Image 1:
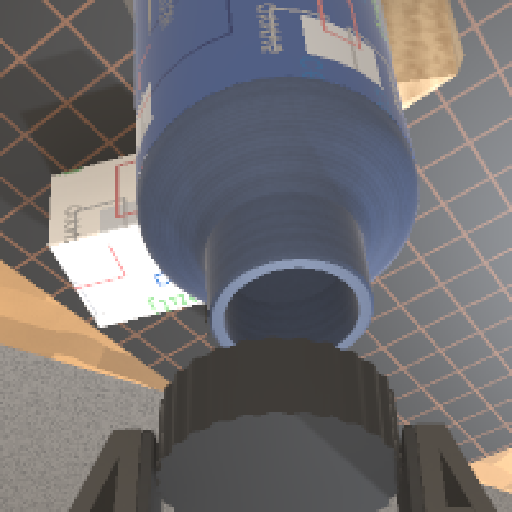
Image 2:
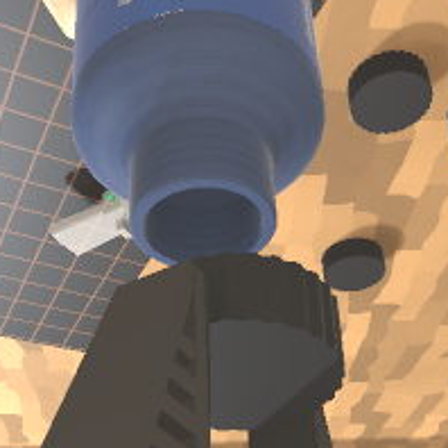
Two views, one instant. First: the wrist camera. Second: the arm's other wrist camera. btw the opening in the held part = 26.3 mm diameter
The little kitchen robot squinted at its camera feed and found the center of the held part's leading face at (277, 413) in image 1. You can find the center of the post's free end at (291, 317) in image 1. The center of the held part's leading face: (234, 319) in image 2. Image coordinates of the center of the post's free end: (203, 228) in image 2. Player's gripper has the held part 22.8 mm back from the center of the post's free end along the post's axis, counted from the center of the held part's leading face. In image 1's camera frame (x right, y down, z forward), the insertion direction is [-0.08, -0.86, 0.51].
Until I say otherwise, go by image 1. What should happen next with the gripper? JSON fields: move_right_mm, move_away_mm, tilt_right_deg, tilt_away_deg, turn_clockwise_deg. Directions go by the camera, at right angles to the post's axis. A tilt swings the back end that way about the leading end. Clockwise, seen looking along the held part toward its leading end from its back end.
{"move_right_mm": 3.6, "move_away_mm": 7.1, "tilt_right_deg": 4, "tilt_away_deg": 0, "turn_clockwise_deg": 0}
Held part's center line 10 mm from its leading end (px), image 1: (279, 477)
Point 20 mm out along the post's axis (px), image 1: (305, 423)
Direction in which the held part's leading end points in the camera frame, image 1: [-0.02, -0.86, 0.50]
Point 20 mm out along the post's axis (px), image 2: (208, 328)
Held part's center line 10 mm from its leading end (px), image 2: (236, 375)
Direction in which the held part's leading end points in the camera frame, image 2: [-0.02, -0.87, 0.50]
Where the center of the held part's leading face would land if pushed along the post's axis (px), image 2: (227, 200)
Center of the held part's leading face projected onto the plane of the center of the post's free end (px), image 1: (264, 287)
